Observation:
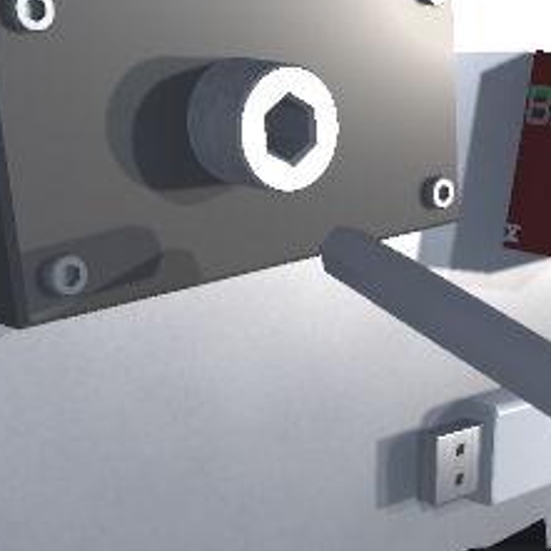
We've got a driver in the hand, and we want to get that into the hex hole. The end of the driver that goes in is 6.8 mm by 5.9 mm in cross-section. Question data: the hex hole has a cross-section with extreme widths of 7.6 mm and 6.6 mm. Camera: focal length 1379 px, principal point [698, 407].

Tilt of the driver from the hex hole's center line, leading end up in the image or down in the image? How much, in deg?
11 deg up
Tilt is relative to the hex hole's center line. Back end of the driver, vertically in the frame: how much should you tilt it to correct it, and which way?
11°, up
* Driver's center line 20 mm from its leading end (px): [434, 307]
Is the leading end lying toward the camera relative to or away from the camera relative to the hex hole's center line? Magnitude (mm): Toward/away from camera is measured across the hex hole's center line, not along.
6.4 mm away
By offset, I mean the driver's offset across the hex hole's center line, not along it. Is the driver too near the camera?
No
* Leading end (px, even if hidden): [341, 249]
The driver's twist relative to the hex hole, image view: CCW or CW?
CCW
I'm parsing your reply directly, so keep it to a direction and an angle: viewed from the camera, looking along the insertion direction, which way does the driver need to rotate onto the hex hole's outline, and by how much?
clockwise 14°
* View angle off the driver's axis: 37 deg
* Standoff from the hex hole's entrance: 5.0 mm
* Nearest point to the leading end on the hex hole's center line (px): [320, 134]
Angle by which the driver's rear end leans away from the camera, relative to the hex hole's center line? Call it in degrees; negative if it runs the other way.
-9
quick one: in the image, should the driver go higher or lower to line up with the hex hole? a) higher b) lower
a
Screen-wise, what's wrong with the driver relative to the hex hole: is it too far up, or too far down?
It's too far down on the screen.
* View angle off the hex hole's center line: 41 deg
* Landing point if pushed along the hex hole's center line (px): [313, 242]
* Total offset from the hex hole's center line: 14.4 mm
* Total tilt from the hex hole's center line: 14 deg
